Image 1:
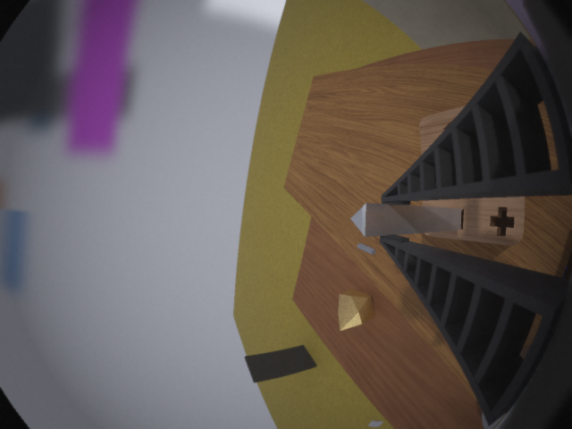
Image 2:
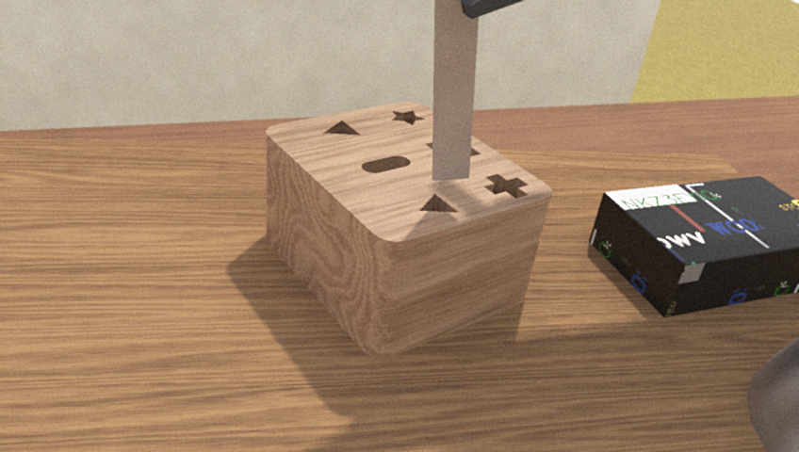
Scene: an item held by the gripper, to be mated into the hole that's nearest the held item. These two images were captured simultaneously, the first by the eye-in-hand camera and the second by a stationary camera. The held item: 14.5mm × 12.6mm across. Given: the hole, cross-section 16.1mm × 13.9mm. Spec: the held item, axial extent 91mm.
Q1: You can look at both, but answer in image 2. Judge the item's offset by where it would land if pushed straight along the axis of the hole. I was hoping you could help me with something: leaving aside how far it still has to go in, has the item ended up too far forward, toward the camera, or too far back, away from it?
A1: back
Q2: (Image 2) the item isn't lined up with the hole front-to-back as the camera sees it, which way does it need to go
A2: forward, toward the camera
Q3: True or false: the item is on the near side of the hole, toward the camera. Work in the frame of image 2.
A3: False
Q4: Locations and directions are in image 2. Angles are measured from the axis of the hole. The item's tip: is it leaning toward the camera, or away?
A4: away
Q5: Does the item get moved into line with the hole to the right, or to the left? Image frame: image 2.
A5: left
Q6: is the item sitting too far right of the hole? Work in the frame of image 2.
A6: yes
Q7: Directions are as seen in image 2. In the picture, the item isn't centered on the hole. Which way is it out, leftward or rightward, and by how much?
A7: Rightward, 2.6 mm
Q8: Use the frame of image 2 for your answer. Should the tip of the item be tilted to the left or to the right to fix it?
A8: The tip should be tilted to the left.
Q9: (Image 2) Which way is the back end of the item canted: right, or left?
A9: It's canted left.
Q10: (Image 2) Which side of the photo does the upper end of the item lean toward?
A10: The left.
